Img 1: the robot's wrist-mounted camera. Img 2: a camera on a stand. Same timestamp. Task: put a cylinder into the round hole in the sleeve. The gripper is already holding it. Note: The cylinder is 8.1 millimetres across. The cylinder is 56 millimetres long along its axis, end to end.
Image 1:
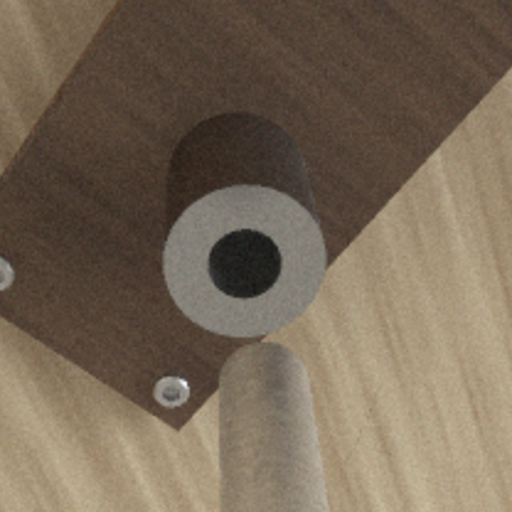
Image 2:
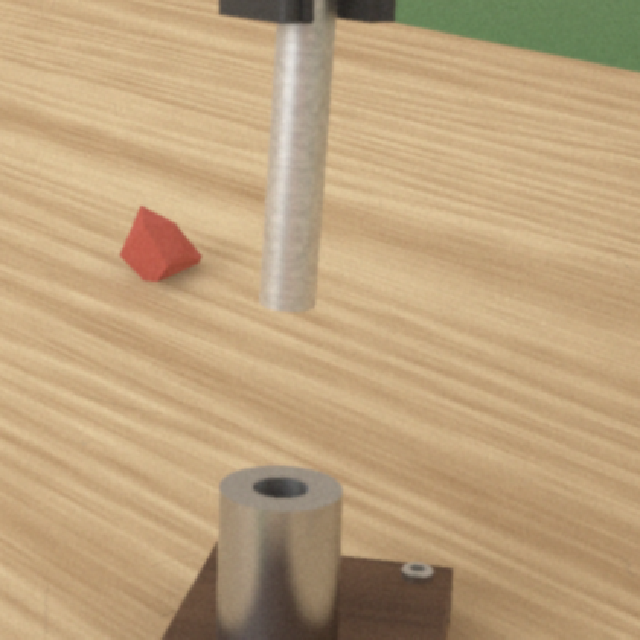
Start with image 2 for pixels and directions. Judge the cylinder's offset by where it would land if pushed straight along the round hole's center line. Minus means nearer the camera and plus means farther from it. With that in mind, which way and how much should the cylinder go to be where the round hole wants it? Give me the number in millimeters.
+1.4 mm

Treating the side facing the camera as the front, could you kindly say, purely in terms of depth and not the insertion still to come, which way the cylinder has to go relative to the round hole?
Toward the back

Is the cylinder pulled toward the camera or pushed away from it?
pulled

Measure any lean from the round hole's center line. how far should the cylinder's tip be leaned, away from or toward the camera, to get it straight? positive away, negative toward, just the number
-2°

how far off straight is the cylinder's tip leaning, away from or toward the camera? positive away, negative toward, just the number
+2°

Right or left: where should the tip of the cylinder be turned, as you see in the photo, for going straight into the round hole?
right

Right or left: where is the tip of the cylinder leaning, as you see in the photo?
left

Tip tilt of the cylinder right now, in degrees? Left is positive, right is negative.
+2°
